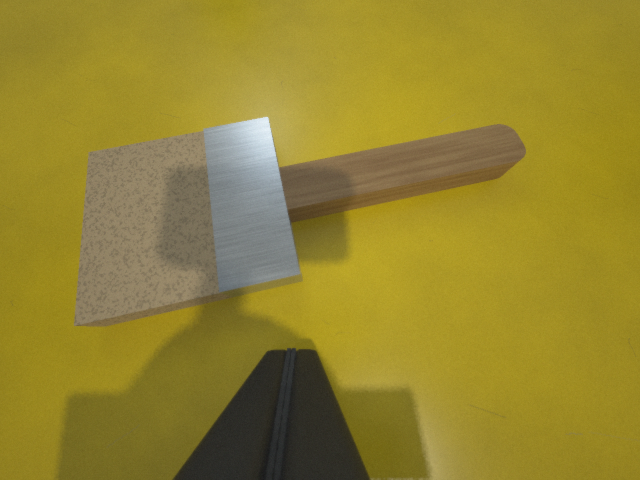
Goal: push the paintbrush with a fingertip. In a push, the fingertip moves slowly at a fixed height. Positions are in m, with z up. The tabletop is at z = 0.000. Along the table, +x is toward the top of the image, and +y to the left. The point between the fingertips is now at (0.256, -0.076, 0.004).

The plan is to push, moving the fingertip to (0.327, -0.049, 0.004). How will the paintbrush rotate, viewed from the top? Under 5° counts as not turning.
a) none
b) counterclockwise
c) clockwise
c
